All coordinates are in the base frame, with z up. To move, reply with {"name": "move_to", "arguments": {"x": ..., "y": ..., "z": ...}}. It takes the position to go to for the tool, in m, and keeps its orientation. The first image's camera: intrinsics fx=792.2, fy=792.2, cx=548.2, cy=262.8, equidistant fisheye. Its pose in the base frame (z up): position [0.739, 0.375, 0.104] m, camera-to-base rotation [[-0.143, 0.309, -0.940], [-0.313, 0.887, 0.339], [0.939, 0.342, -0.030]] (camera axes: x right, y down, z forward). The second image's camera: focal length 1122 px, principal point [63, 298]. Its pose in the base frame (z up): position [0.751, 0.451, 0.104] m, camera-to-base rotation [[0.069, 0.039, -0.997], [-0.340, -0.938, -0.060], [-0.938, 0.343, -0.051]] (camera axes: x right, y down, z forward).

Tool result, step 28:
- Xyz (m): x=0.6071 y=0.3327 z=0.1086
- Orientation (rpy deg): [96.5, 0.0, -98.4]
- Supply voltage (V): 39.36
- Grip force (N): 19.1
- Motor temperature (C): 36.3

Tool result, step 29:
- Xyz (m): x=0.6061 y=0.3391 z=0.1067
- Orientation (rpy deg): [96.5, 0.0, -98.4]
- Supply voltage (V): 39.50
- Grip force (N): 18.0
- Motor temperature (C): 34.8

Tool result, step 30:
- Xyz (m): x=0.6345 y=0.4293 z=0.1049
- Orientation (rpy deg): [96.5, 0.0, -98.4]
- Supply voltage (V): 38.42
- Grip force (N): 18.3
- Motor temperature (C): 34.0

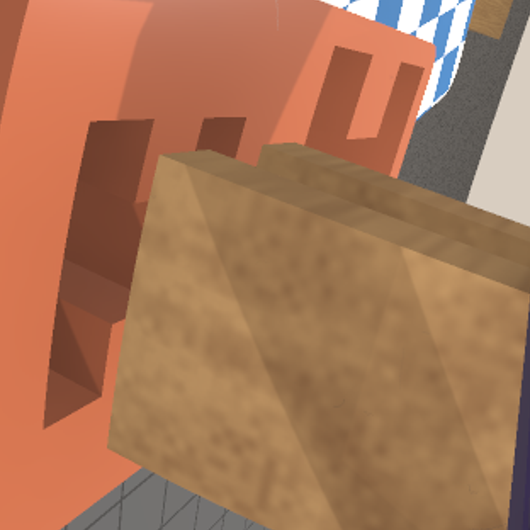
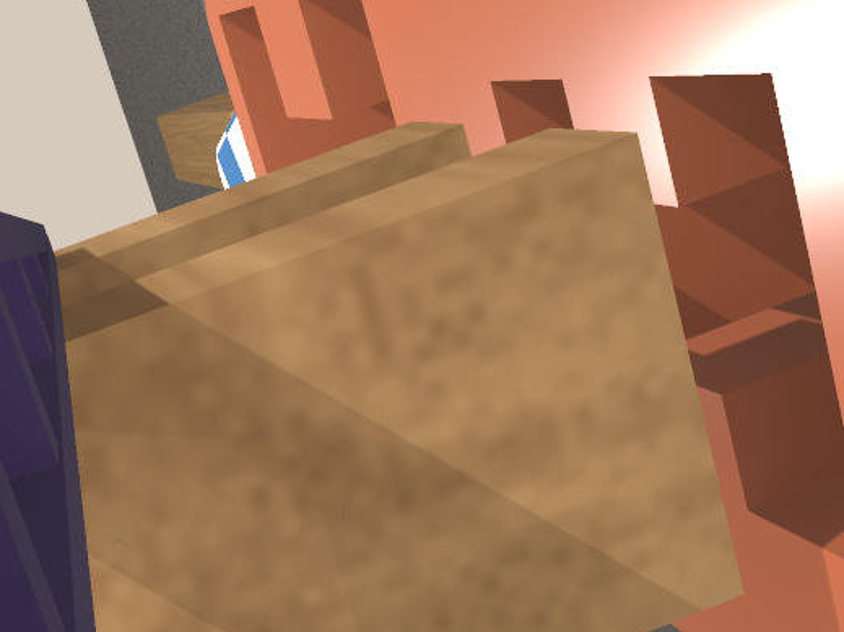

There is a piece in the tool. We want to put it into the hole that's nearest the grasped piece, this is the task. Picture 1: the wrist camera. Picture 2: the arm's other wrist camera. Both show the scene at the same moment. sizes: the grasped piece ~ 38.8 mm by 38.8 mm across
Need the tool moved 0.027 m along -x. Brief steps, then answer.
Now at x=0.6345 y=0.4293 z=0.1049
Move by x=-0.0270 y=0.0000 z=0.0000
x: 0.6345 - 0.0270 = 0.6075
y: 0.4293 + 0.0000 = 0.4293
z: 0.1049 + 0.0000 = 0.1049
Answer: {"name": "move_to", "arguments": {"x": 0.6075, "y": 0.4293, "z": 0.1049}}
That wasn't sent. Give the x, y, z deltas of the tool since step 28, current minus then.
x=0.0274 y=0.0966 z=-0.0037
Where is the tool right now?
x=0.6345 y=0.4293 z=0.1049
